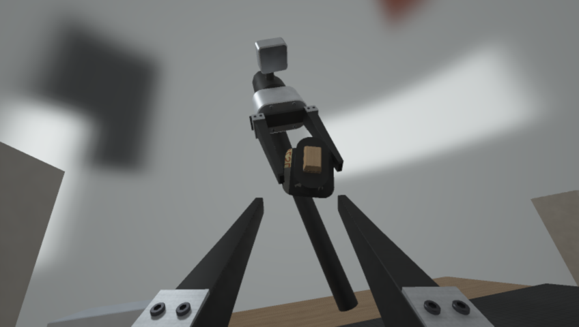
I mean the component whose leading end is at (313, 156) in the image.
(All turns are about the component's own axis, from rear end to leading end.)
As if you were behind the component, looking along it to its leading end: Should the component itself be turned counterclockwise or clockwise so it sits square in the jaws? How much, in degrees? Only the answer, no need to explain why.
Clockwise, 18°

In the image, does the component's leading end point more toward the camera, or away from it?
Toward

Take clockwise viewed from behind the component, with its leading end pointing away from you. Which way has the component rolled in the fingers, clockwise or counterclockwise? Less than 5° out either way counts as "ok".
Counterclockwise

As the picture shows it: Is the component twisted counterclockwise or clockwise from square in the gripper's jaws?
Clockwise
